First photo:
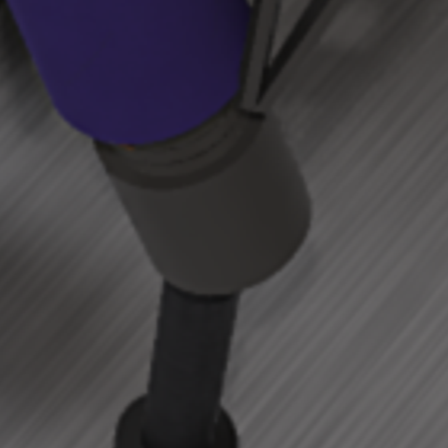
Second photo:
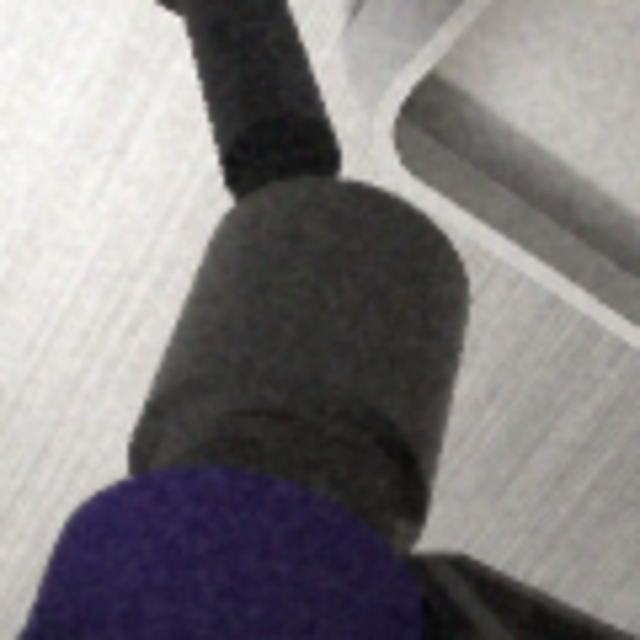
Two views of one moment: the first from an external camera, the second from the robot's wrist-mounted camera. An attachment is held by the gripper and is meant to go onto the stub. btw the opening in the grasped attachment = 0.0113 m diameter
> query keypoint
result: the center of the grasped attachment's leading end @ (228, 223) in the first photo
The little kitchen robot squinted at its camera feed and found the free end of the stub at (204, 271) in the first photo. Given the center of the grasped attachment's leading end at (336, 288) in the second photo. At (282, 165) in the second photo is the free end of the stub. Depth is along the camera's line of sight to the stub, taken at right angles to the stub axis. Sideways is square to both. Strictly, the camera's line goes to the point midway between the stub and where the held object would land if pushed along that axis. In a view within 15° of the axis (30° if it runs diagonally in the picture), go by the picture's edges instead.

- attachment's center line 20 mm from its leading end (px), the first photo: (186, 130)
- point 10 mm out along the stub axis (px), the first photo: (211, 228)
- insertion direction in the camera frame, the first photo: [-0.03, 0.49, 0.87]
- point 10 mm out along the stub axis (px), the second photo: (301, 231)
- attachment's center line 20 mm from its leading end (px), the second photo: (285, 456)
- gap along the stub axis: 14.9 mm
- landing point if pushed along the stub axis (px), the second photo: (305, 187)
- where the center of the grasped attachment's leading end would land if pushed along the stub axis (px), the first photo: (217, 288)
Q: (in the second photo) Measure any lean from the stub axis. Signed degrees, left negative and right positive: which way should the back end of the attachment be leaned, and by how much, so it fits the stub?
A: +20°
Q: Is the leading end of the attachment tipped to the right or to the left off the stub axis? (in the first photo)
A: right
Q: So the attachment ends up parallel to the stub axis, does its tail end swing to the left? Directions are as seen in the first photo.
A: no
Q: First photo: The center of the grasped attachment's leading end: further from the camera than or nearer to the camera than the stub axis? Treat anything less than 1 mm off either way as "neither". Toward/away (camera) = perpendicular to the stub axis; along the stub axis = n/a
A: nearer
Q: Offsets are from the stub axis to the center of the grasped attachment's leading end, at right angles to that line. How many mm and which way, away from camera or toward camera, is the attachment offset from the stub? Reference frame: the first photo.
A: 2.4 mm toward the camera.
